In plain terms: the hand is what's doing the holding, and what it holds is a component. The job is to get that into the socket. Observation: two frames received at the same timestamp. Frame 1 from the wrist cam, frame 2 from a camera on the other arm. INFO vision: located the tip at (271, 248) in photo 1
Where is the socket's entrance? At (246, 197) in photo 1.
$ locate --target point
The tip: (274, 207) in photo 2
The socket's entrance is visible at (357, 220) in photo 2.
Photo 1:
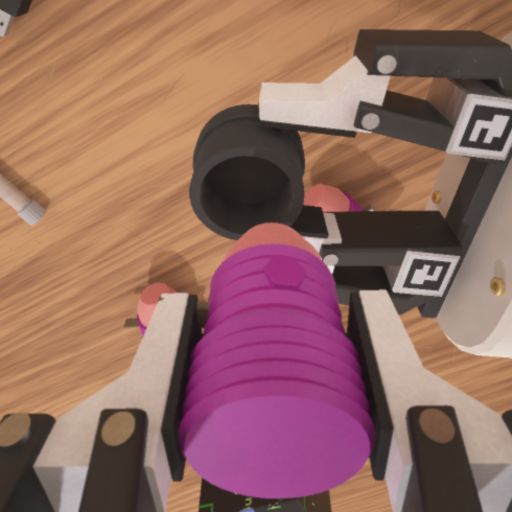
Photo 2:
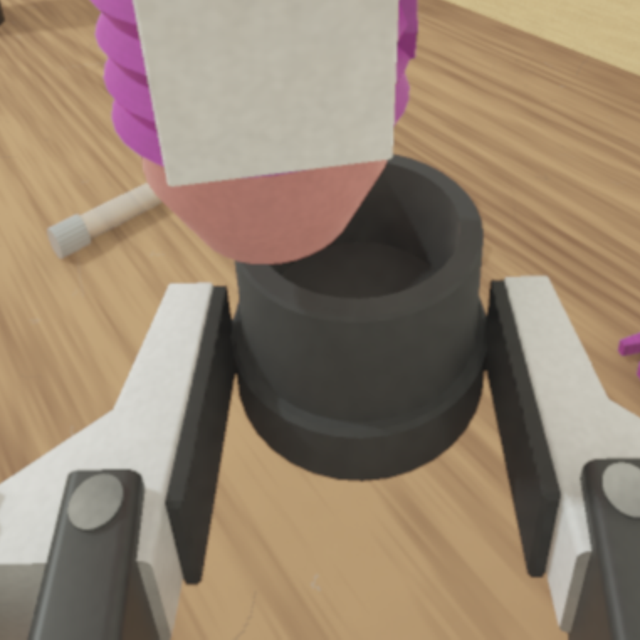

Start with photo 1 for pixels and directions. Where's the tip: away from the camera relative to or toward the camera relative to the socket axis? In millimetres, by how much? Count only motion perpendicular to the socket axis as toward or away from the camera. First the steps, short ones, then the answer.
Photo 1: tip at (271, 248), socket at (246, 197)
Photo 2: tip at (274, 207), socket at (357, 220)
Let g be the gap along the axis, d the offset away from photo 1's camera, and s the offset to the right in photo 1
s ≈ 6.6 mm
In photo 1 it looks 12.5 mm out along the axis: 0.57 g + 0.82 d - 0.04 s = 12.5
In photo 2 it looks 1.4 mm out along the axis: 0.77 g - 0.08 d - 0.64 s = 1.4
Solving: g = 8.3 mm, d = 9.8 mm
Final answer: Away, 9.8 mm
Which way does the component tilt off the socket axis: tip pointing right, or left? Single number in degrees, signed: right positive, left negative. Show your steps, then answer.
Tip at (271, 248)
30 mm back along its center line: (274, 356)
If it were straight, that would be at (273, 356)
The difference has a component of 0.8 px right
At about 5.28 px/mm, that's 0.8 / 5.28 = 0.2 mm
Its tail end leans asin(0.2 / 30) = 0° that way
Final answer: 0
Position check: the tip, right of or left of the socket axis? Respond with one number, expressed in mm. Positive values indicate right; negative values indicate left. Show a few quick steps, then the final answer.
Tip at (271, 248), socket at (246, 197)
Gap along the axis ≈ 8.4 mm
Pushed straight in, it lands at (271, 227)
Its miss has a component of 24.8 px right
Scale that way ≈ 3.77 px/mm
Offset = 24.8 / 3.77 = 6.6 mm
Final answer: 6.6
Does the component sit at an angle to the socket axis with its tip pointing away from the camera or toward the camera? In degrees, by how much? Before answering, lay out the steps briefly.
If it were straight, the component would be seen about 41° from end-on
It's seen about 41° from end-on
Its tail end leans 41 - 41 = 0°
Final answer: 0°
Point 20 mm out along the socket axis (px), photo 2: (354, 74)
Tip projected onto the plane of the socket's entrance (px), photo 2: (279, 268)
